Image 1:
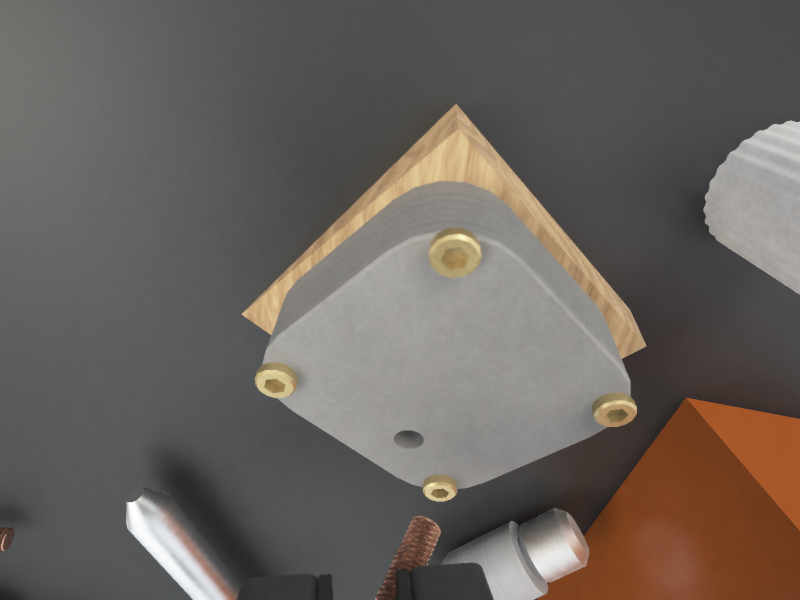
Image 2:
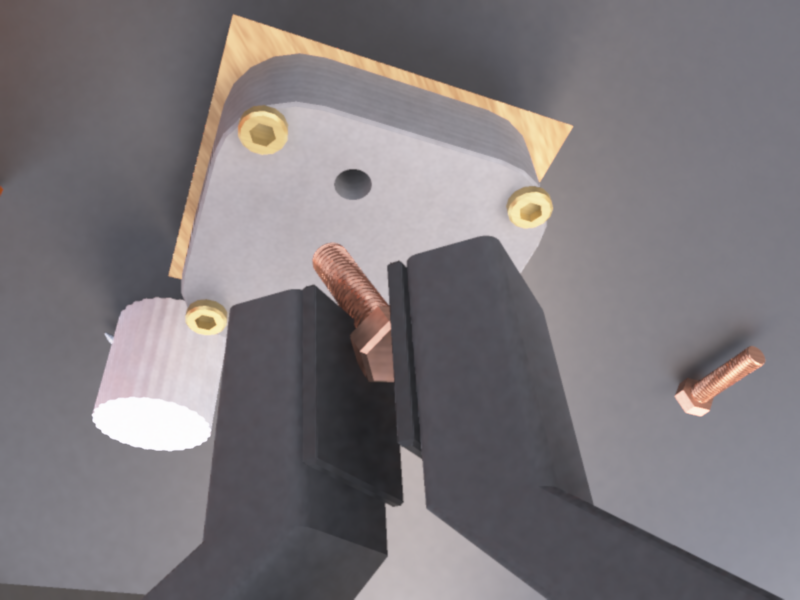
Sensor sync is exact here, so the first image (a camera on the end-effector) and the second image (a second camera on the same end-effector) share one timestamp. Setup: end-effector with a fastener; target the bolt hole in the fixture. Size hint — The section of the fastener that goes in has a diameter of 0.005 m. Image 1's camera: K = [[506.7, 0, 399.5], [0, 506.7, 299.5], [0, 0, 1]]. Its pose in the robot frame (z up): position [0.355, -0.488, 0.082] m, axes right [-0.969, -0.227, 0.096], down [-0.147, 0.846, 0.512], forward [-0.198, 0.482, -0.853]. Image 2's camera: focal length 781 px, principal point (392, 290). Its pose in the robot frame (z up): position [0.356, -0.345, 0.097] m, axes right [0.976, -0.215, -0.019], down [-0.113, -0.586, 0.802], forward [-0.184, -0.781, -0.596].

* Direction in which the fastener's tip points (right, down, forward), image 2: [-0.39, -0.49, 0.78]
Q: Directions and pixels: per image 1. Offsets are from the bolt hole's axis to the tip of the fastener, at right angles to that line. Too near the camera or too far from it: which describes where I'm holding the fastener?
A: Too far from it.
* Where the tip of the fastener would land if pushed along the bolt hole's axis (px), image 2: (330, 190)
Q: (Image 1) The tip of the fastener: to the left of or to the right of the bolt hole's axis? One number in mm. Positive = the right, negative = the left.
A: 3.4
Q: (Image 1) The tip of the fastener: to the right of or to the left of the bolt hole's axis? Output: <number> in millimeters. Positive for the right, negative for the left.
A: 3.4
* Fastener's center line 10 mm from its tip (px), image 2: (356, 296)
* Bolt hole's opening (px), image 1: (408, 439)
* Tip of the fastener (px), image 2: (329, 258)
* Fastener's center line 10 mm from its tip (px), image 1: (399, 586)
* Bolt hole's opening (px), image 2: (353, 184)
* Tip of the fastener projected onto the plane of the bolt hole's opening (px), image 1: (427, 442)
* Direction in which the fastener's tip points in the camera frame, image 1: [0.43, -0.56, 0.71]
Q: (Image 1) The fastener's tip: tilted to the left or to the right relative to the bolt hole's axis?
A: Right
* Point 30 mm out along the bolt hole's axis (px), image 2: (357, 332)
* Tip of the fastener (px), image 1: (426, 525)
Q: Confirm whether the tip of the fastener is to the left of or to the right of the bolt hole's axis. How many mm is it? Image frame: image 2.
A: 3.3 mm left
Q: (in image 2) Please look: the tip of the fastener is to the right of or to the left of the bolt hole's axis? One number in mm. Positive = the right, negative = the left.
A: -3.3
